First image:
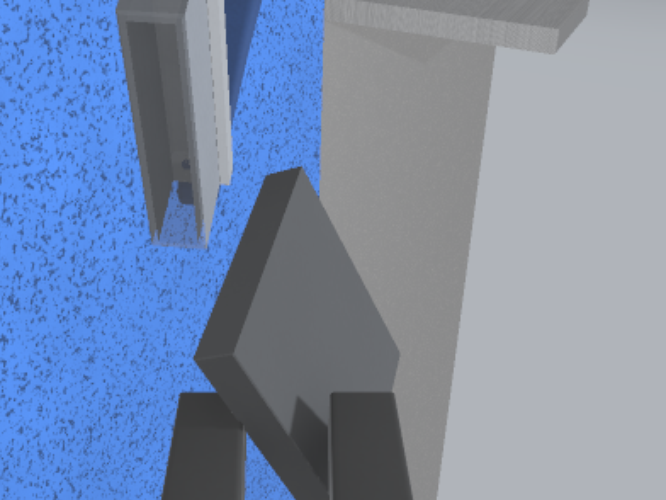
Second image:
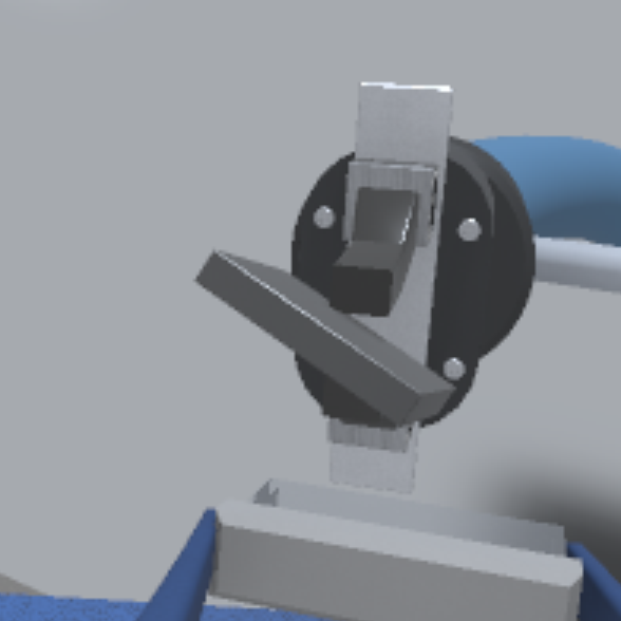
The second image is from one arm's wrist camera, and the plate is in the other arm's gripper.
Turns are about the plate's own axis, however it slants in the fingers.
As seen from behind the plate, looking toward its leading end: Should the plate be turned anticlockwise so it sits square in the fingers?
no
